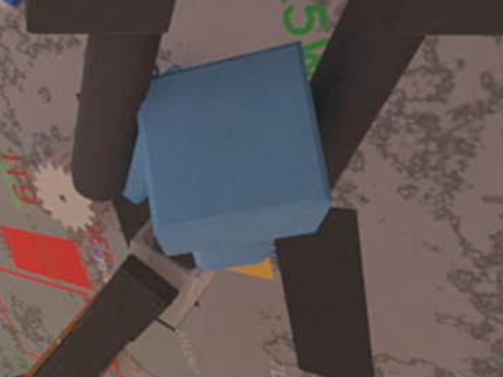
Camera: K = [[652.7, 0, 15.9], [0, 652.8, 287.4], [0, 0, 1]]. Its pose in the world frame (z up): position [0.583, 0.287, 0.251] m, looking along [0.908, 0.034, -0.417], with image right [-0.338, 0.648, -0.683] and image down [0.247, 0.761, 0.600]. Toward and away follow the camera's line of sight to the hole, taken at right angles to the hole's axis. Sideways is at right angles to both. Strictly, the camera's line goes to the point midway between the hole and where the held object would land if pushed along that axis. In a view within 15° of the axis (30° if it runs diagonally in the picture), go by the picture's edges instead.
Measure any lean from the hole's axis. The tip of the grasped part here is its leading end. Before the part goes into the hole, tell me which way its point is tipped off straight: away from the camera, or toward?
Away

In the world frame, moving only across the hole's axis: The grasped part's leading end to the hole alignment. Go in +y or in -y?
-y
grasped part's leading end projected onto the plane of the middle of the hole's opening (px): (214, 263)
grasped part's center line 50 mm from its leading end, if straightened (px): (301, 75)

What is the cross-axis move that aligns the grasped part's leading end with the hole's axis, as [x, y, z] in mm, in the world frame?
[5.5, -11.0, -1.9]

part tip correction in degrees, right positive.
-6

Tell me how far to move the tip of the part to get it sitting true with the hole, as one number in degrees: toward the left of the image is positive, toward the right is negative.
6°

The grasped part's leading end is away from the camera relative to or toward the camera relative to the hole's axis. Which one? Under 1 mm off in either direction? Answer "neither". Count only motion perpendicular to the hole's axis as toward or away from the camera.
toward

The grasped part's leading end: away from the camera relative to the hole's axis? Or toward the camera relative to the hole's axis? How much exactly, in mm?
toward, 5.4 mm
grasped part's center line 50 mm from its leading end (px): (227, 181)

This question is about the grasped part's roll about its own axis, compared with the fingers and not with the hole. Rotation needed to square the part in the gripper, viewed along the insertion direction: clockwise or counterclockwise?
Clockwise

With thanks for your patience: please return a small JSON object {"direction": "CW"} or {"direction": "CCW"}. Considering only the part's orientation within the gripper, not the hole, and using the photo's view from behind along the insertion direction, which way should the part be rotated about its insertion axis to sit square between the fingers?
{"direction": "CW"}

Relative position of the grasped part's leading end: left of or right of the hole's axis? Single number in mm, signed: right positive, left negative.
+11.2

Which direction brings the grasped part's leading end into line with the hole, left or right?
left

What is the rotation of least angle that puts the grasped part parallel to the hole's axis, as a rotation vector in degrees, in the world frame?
[15, -31, 3]
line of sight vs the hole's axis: 43 degrees
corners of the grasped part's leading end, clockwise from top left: (186, 205), (260, 191), (272, 261), (197, 273)
